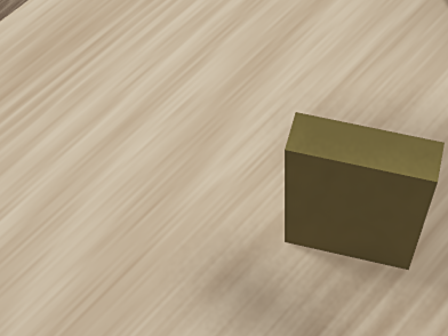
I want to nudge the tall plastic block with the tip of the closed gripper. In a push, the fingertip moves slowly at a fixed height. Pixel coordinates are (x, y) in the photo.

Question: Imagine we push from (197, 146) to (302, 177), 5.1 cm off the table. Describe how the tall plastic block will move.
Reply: It slides along with almost no turn.
